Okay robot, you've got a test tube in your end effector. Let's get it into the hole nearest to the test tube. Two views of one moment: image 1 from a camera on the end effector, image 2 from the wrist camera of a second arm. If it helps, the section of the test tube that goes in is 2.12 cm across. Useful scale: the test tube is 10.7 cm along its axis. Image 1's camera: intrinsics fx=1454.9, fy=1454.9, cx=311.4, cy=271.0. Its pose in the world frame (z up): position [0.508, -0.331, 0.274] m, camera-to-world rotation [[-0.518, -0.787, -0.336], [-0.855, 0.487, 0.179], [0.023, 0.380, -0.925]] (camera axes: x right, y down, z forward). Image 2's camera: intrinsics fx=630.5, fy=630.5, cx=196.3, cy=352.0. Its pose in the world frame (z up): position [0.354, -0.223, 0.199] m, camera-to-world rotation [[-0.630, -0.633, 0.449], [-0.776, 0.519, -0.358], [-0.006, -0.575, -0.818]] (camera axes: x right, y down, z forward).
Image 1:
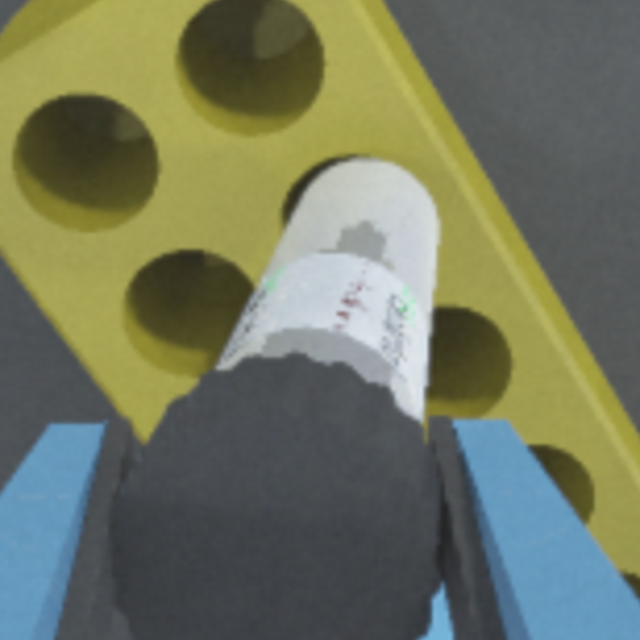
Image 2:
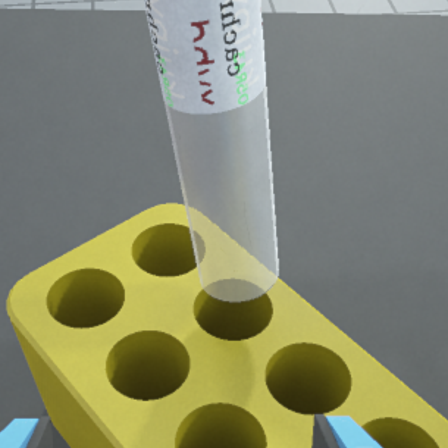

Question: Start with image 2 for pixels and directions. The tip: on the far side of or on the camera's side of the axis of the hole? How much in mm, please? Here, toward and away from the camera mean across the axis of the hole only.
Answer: 3.2 mm to the far side

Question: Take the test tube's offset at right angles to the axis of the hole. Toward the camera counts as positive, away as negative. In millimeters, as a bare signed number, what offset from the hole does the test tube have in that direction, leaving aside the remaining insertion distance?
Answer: -3.2

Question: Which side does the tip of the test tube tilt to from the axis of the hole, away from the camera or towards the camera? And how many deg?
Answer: 4.6° towards

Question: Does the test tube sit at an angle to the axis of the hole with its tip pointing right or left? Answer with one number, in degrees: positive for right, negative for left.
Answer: 8.6

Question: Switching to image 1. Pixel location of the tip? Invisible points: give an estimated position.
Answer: (367, 228)

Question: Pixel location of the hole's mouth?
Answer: (351, 223)

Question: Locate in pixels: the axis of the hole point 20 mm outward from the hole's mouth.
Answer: (358, 272)

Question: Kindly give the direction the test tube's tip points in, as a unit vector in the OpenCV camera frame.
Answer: [0.11, -0.27, 0.96]

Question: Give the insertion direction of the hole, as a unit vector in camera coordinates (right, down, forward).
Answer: [-0.02, -0.38, 0.92]

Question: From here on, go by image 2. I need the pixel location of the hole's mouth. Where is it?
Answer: (233, 308)

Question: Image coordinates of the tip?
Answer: (239, 276)

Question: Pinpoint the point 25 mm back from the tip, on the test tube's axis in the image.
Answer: (229, 199)

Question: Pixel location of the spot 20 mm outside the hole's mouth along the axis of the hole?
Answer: (236, 258)

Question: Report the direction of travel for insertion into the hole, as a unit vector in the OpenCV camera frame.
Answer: [0.01, 0.57, 0.82]

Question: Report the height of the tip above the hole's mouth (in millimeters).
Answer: 10.0

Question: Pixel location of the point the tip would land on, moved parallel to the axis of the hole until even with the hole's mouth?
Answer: (237, 299)

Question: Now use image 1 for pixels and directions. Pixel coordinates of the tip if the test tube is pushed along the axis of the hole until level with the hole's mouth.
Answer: (363, 205)

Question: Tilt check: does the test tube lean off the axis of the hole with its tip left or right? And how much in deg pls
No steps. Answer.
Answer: 6.3° right

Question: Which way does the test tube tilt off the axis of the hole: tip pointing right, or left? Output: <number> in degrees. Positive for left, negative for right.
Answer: -6.3
